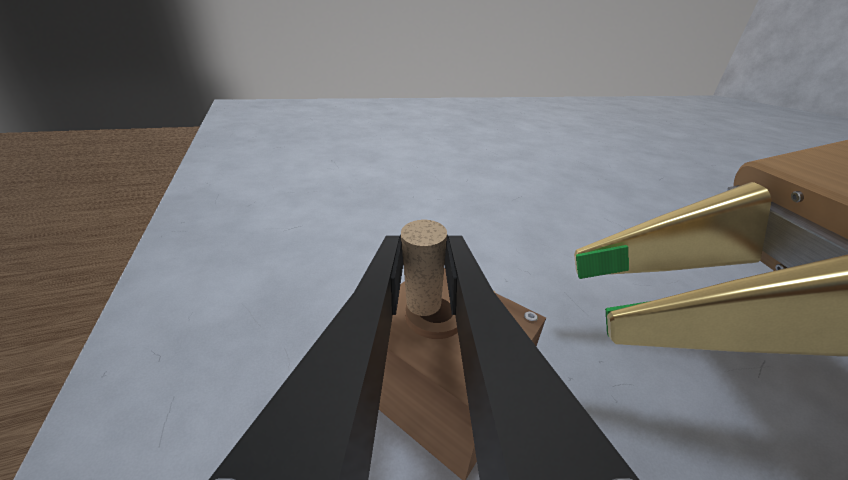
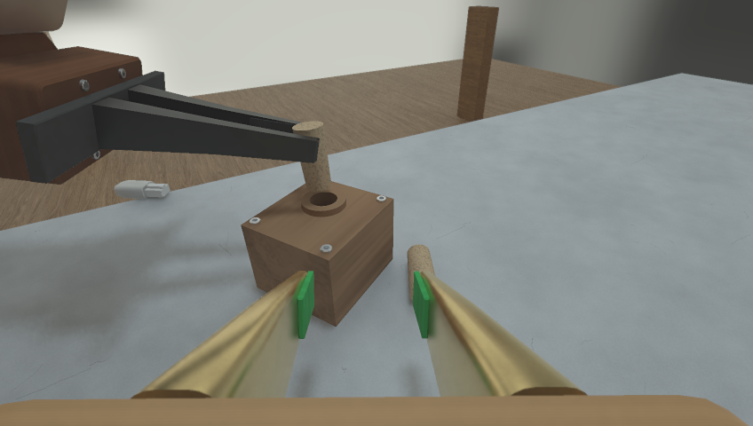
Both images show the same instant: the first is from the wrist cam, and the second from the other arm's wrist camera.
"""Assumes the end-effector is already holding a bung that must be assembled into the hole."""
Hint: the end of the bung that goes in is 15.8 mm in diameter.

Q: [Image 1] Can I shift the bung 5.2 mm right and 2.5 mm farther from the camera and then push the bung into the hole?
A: Not yet. Swing the bung's top 3° right and 4° farther from the camera, pivoting on its tip. Then make that move, and guide it straight in.
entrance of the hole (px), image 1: (435, 309)
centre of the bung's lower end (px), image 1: (423, 302)
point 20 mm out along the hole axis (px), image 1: (439, 273)
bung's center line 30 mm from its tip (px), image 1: (423, 246)
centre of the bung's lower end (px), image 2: (319, 186)
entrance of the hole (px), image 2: (323, 198)
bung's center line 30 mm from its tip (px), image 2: (309, 137)
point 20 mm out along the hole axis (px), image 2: (320, 168)
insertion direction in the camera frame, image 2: [0.02, 0.84, 0.54]
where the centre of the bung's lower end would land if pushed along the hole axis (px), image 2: (320, 194)
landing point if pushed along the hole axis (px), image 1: (423, 312)
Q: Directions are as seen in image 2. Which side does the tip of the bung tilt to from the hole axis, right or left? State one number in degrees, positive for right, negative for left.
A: +4
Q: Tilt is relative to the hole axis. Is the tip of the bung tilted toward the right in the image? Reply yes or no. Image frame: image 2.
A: yes
